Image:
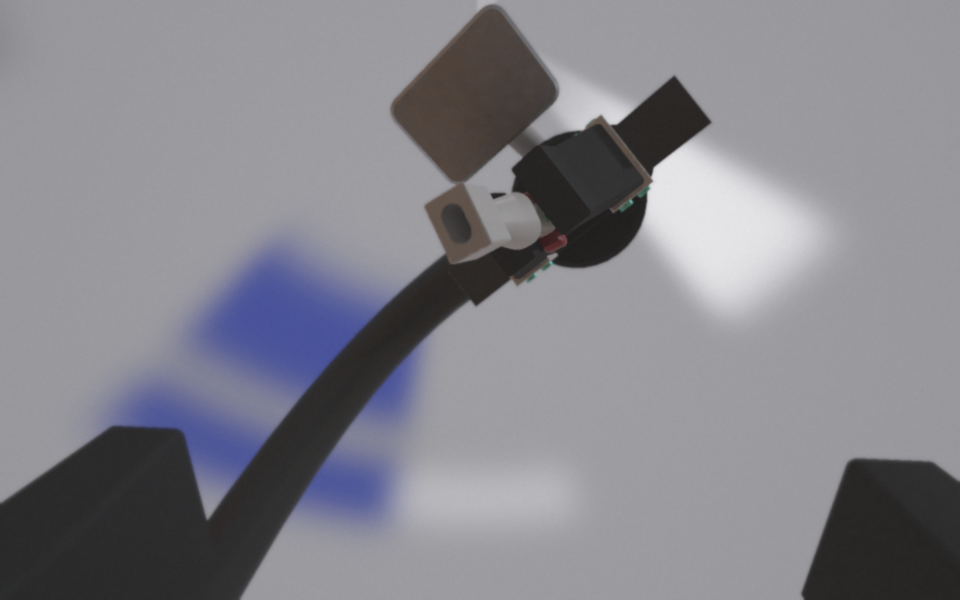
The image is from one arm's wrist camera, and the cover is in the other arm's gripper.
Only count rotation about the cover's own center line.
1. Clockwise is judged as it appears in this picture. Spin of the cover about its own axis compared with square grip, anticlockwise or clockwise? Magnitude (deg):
11 degrees clockwise

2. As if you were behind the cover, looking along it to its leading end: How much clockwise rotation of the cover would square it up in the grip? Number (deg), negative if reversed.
11

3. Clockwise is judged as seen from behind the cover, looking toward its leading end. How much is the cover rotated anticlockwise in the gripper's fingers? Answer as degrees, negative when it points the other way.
11

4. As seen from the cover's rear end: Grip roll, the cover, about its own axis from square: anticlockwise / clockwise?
Anticlockwise
